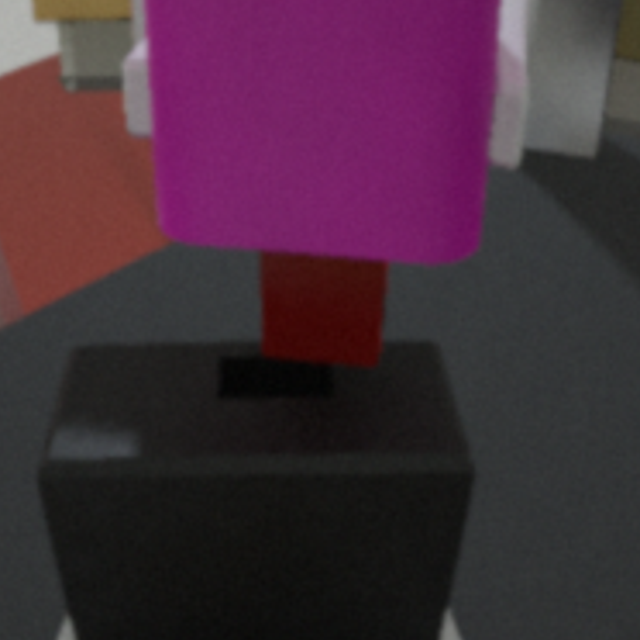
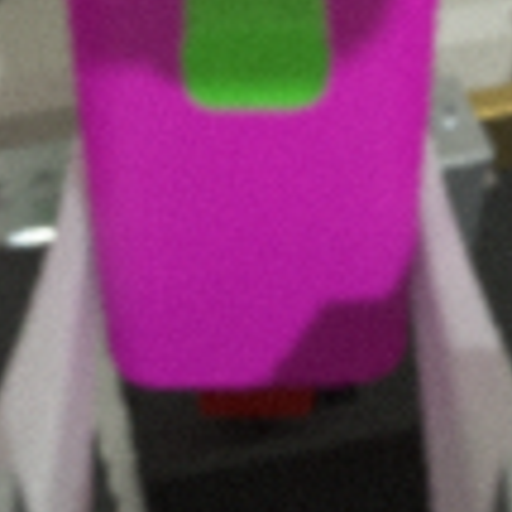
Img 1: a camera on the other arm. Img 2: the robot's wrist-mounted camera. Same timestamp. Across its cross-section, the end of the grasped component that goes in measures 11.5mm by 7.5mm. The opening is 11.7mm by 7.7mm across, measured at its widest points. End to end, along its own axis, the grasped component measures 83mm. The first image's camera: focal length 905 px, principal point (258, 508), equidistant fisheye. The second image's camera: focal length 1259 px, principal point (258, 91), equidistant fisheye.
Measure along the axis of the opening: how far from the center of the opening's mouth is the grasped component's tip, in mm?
3 mm
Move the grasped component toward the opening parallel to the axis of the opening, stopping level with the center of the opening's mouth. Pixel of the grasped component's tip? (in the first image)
(323, 366)
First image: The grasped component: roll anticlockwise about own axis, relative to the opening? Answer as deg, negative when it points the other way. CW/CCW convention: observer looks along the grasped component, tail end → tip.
-12
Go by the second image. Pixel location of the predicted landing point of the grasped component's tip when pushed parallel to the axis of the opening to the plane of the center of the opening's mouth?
(255, 404)
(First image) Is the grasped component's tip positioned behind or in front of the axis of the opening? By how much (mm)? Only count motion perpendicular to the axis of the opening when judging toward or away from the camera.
behind, 2 mm
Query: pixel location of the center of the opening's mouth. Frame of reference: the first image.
(275, 376)
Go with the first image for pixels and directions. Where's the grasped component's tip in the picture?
(324, 341)
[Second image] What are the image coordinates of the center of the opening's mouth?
(297, 383)
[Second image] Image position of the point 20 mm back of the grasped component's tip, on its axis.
(254, 258)
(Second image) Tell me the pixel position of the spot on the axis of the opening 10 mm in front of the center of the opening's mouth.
(298, 324)
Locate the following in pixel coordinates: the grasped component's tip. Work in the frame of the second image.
(255, 388)
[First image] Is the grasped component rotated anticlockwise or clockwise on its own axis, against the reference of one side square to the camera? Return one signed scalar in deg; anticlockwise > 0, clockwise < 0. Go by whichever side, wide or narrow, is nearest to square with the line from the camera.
-7
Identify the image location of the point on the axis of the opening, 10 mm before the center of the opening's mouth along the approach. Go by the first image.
(275, 290)
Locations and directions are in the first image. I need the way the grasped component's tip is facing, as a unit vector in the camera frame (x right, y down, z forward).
[0.02, 0.72, 0.69]
